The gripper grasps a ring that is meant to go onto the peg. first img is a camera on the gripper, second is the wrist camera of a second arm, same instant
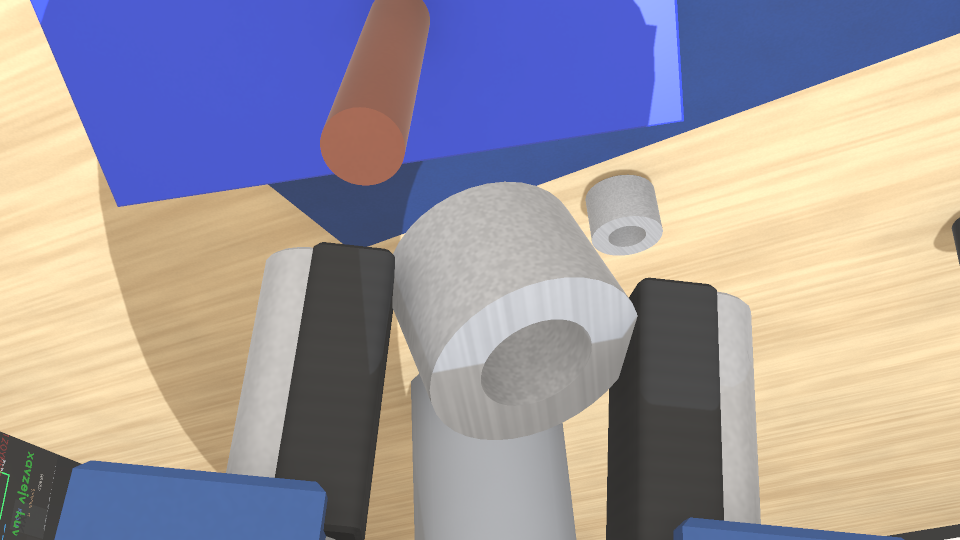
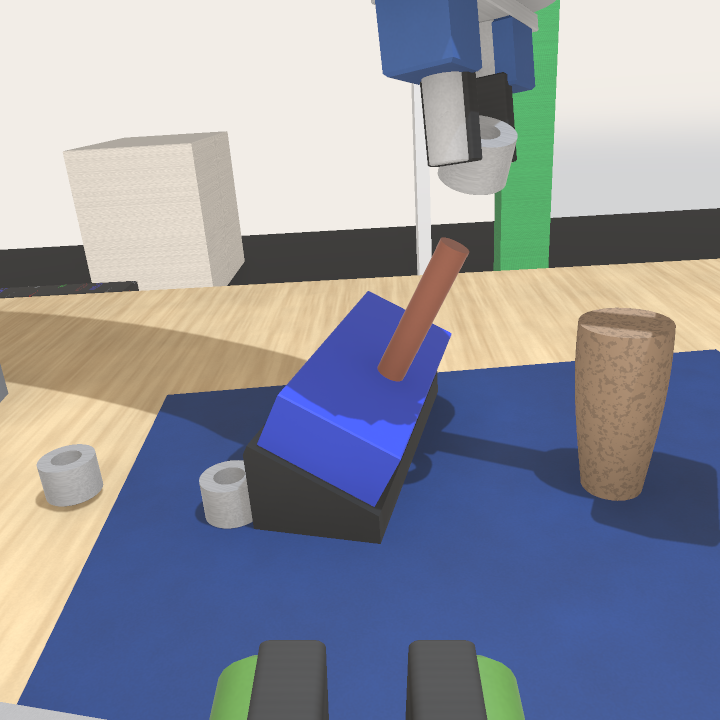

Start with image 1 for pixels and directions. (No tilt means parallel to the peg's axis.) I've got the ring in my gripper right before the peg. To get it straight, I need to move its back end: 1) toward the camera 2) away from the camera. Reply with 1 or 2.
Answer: 1
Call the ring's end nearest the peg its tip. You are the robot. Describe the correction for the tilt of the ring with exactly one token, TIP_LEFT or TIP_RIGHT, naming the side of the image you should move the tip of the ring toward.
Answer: TIP_RIGHT
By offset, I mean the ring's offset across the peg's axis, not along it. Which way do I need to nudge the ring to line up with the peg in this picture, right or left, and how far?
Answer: Left, 16.9 mm
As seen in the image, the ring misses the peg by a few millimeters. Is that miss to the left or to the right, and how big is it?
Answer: To the right, 16.9 mm
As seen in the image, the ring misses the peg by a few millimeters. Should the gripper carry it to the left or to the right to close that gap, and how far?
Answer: To the left, 16.9 mm
